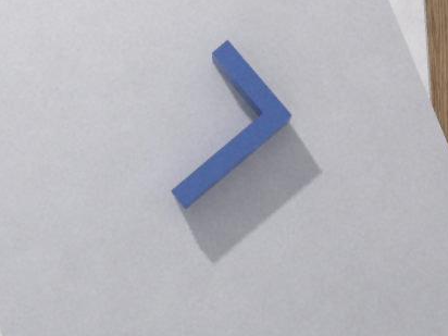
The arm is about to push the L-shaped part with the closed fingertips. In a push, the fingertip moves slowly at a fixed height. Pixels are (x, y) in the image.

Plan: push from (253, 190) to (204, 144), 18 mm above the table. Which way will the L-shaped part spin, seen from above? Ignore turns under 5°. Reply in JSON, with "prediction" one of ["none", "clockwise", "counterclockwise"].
{"prediction": "clockwise"}
